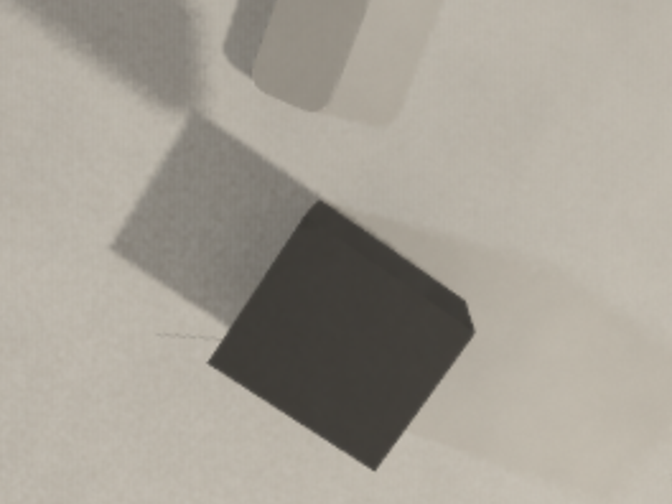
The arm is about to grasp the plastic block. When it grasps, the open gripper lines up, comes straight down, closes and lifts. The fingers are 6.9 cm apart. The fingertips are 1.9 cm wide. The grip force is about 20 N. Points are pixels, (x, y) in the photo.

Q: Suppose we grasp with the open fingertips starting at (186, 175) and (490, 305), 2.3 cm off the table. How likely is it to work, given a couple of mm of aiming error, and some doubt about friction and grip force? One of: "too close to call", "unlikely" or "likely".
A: likely
